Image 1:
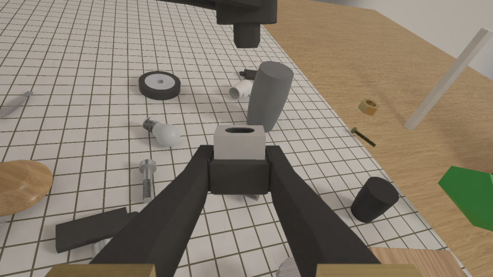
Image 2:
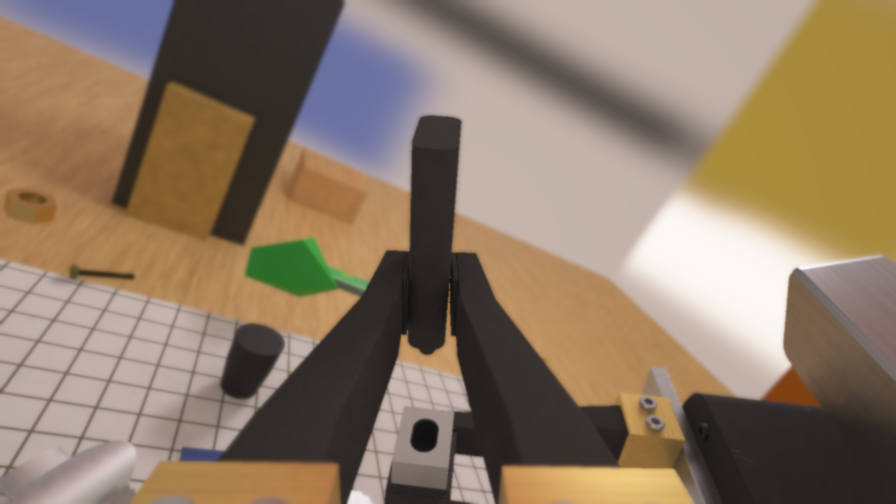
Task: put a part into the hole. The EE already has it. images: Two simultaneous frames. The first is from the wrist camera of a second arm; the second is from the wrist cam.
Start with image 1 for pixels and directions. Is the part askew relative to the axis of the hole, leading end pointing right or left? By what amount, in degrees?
Right, 2°
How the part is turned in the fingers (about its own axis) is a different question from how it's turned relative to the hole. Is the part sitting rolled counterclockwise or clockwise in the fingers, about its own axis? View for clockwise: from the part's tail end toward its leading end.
Clockwise
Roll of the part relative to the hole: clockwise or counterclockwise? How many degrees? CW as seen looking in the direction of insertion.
Counterclockwise, 3°
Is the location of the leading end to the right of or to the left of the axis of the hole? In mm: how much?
Right, 2.4 mm
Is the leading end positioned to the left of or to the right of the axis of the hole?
Right
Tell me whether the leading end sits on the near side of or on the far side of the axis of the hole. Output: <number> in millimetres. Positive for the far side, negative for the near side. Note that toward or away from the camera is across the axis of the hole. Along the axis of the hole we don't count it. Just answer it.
0.8
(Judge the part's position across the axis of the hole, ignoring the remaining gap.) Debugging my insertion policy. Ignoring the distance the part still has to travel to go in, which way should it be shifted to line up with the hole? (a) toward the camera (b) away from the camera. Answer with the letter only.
a
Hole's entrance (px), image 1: (239, 130)
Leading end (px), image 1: (247, 48)
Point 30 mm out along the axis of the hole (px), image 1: (240, 48)
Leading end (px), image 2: (427, 345)
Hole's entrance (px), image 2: (424, 434)
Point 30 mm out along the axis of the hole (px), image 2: (429, 352)
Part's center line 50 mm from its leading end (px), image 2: (437, 155)
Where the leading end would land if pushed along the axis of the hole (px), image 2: (423, 427)
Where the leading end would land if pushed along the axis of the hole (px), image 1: (246, 129)
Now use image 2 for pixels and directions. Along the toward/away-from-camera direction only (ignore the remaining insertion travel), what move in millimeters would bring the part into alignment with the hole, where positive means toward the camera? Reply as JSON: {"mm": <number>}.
{"mm": 2.4}
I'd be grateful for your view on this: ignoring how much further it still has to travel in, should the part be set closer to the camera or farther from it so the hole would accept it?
closer
